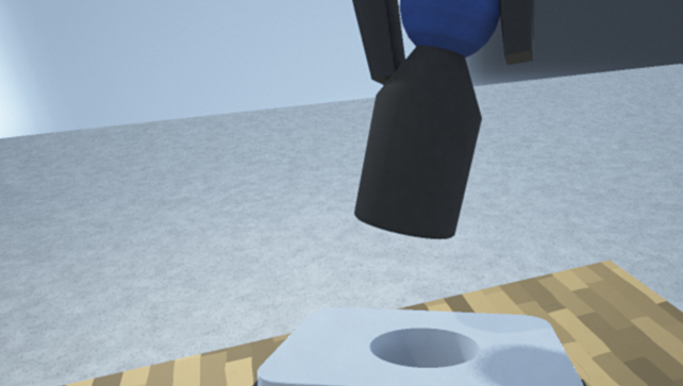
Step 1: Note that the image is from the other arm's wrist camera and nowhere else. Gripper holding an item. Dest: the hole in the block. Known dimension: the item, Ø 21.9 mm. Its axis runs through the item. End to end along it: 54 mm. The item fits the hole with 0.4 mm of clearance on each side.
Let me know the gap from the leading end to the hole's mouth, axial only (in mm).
24 mm
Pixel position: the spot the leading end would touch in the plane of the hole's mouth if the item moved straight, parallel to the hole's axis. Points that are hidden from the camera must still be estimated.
(402, 332)
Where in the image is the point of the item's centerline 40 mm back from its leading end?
(445, 28)
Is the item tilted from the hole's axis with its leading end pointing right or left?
Left
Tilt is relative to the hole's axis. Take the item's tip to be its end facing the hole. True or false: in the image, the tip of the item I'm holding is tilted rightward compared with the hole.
False
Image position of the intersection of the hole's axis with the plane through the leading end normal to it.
(427, 231)
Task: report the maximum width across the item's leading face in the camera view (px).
98 px
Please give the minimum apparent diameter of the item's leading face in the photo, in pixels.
17 px
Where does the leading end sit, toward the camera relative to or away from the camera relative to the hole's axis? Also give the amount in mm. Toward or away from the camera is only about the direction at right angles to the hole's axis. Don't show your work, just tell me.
Away, 8 mm
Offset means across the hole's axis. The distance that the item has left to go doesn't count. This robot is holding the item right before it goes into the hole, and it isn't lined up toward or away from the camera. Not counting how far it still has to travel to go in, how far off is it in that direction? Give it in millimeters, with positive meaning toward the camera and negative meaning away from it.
-8 mm
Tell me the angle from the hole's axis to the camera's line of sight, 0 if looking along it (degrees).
69.1°
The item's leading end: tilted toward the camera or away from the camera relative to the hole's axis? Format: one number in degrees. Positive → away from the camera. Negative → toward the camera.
2.3
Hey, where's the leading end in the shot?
(404, 225)
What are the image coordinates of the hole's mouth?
(424, 345)
